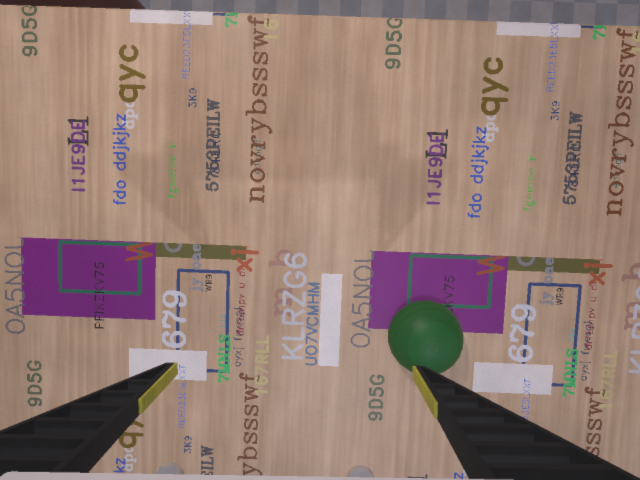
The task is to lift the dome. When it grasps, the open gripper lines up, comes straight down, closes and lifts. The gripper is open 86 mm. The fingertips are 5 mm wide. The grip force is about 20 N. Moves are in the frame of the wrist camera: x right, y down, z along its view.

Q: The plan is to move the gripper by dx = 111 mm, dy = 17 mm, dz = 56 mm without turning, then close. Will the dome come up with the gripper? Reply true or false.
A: false

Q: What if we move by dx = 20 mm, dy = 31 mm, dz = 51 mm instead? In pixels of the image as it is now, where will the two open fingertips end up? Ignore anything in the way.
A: [256, 395] and [427, 398]

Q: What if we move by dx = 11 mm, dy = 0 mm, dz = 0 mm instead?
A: [208, 368] and [442, 371]
